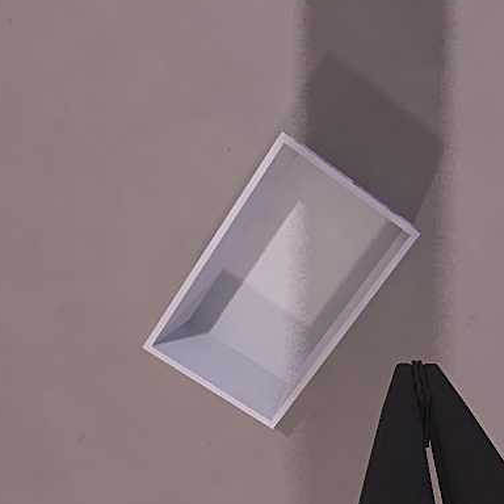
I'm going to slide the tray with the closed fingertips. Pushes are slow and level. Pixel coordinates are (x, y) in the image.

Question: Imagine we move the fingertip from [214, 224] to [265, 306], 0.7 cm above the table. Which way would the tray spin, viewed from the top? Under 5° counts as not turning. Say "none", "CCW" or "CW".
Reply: CCW

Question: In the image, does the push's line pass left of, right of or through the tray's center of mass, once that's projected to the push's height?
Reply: Left of it
